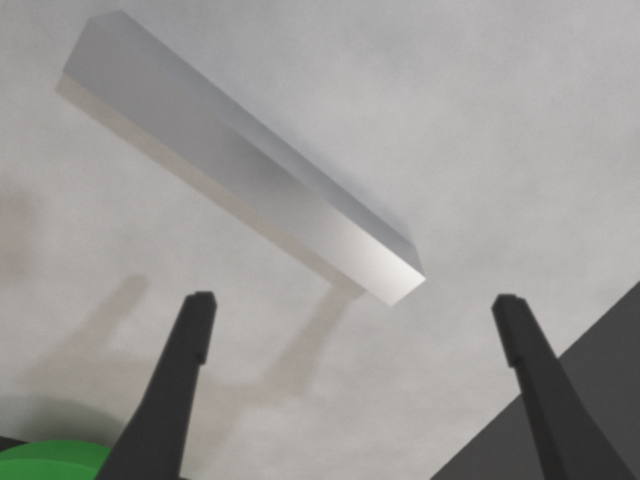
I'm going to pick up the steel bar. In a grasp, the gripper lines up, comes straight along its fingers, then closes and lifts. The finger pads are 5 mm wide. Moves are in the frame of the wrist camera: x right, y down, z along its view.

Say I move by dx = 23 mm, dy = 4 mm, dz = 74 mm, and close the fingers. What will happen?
It slips out as the fingers close.

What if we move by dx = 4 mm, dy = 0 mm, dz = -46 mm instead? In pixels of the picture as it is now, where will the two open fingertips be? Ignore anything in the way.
(181, 327) and (601, 331)
